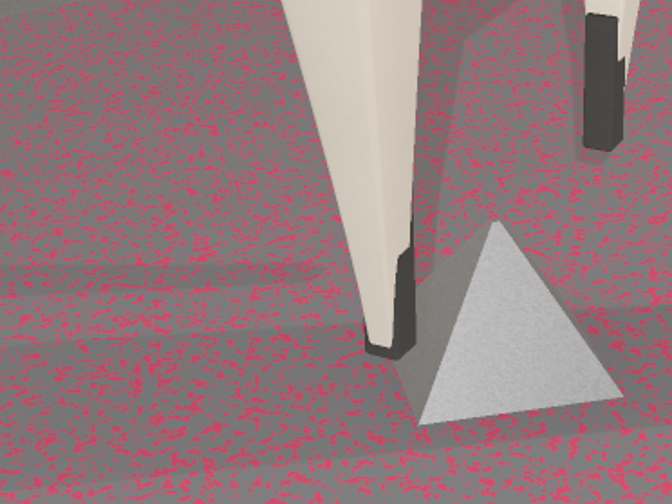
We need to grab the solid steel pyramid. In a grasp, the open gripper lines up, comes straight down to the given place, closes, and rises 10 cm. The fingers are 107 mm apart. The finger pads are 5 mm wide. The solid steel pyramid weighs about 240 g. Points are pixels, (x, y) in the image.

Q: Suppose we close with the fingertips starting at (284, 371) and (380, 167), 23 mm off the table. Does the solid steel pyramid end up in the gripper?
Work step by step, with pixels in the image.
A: Way in: clear.
Between the pads: nothing. They close 24 mm to the side of it.
Answer: No.
